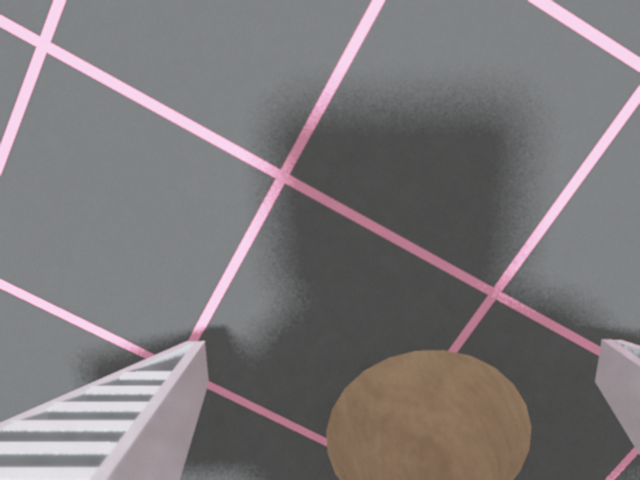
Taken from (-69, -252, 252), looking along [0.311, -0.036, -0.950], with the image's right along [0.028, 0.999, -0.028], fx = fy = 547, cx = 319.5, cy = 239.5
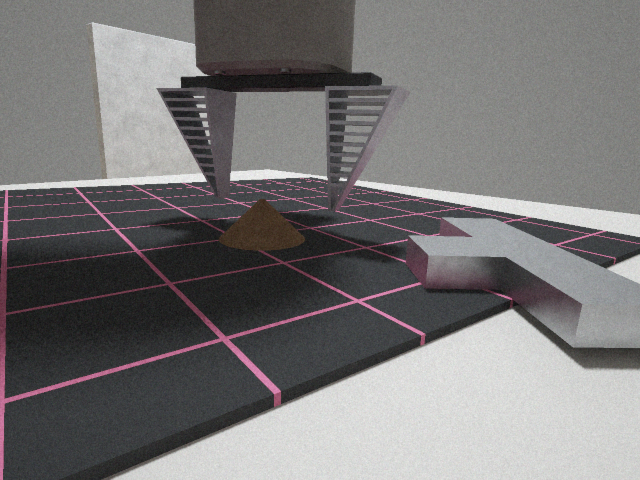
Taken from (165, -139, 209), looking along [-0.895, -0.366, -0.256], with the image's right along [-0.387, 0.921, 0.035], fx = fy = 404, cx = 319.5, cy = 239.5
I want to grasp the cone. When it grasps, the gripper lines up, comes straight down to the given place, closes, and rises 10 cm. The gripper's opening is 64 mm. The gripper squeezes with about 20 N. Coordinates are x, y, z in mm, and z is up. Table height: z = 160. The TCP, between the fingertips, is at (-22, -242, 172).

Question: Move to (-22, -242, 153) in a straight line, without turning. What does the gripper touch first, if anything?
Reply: The table
